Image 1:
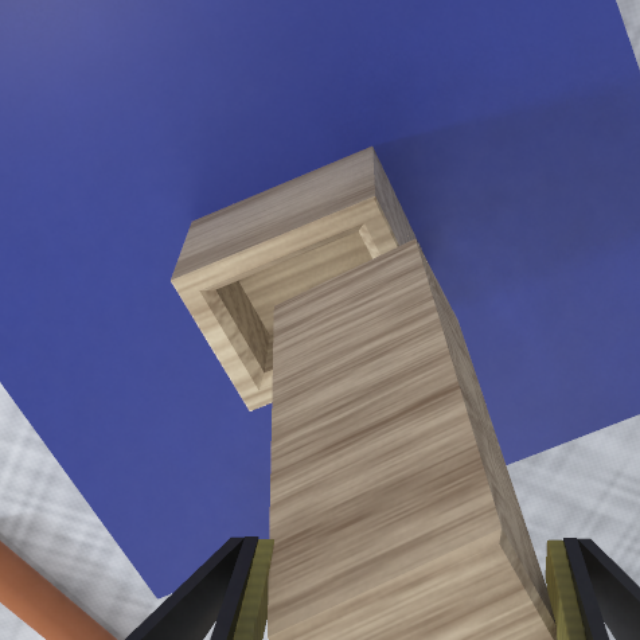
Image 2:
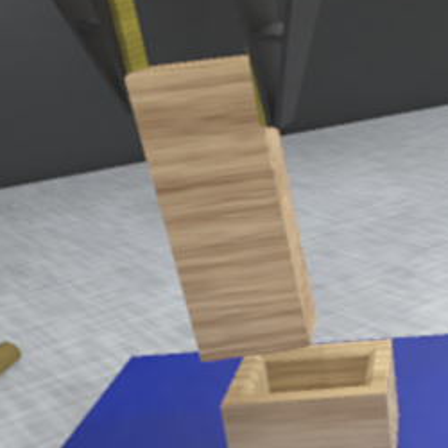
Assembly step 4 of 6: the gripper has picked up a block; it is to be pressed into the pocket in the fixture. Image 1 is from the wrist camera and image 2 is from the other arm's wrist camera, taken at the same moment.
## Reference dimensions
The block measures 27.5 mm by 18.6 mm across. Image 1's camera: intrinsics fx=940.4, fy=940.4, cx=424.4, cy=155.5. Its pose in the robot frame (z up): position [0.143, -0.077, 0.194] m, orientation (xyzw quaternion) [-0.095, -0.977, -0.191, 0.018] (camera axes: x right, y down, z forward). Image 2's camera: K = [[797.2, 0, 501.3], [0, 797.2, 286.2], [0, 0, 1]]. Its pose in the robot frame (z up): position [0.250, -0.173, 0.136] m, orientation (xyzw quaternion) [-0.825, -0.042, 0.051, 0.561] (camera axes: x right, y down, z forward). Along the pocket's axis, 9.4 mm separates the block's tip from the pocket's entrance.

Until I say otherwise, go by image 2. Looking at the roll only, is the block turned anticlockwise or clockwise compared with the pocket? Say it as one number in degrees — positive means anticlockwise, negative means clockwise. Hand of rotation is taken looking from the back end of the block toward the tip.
2
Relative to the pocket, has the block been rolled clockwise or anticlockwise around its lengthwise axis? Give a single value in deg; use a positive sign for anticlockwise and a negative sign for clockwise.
2
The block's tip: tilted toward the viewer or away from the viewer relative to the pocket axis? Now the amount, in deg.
toward, 1°
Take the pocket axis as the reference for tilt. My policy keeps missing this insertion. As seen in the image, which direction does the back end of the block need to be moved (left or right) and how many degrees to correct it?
Right, 4 degrees
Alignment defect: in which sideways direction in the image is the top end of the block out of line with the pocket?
Left
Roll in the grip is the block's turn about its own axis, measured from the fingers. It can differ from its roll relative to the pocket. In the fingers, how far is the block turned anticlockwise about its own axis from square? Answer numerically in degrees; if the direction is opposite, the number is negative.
25
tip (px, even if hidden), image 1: (367, 310)
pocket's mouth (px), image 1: (309, 309)
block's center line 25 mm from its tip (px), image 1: (380, 392)
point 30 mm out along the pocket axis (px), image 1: (302, 406)
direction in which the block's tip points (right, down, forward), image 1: [-0.14, -0.35, 0.93]
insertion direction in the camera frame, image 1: [-0.07, -0.37, 0.93]
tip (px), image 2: (262, 341)
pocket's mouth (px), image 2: (312, 368)
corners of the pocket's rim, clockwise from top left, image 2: (264, 356), (369, 348), (364, 382), (249, 391)
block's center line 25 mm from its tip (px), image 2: (241, 252)
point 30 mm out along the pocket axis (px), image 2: (297, 265)
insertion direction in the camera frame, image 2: [0.04, 0.93, 0.37]
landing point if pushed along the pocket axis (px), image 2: (267, 372)
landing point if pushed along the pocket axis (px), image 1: (366, 284)
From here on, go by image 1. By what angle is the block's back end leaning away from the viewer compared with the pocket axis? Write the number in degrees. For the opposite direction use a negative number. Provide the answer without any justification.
-1
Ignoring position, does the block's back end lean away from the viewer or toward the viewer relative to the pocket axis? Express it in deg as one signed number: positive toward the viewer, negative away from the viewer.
1
